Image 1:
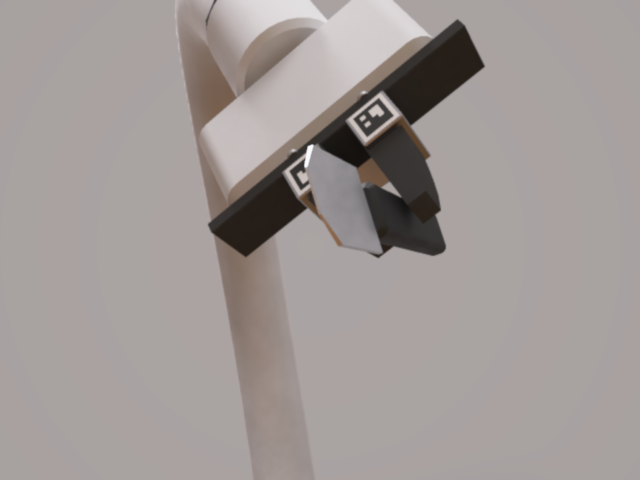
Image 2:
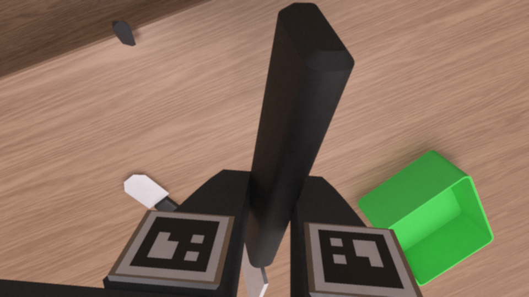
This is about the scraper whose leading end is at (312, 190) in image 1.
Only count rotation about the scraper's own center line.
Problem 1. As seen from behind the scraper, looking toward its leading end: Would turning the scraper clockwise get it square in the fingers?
Yes
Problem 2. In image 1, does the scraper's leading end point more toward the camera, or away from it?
Toward
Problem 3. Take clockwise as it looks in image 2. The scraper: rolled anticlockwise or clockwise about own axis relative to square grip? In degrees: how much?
Anticlockwise, 19°
